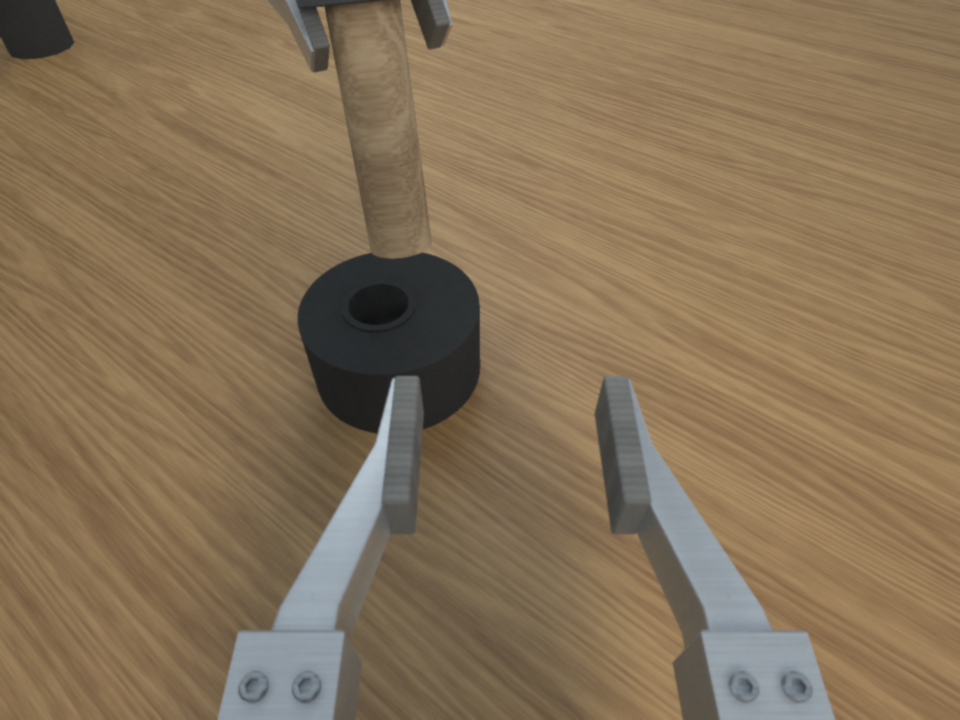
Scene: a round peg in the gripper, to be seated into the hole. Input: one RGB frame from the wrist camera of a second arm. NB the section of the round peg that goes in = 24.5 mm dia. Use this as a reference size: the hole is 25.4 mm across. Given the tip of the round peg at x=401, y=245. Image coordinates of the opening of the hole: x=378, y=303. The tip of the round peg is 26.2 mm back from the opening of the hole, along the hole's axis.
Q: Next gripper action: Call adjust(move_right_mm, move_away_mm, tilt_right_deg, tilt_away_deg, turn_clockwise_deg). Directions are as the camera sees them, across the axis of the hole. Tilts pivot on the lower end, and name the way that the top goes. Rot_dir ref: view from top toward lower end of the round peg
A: adjust(-12.7, -3.0, 1, -16, 0)
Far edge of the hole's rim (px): x=376, y=284
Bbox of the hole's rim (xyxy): [348, 284, 408, 324]
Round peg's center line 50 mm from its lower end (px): x=380, y=112
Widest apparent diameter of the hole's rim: 61 px
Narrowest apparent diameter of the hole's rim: 40 px
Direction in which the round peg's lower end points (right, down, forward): [0.08, 0.84, 0.53]
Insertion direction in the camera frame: [0.01, 0.67, 0.74]
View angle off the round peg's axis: 69 deg
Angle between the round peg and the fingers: 34 deg
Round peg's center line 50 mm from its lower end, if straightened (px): x=386, y=125
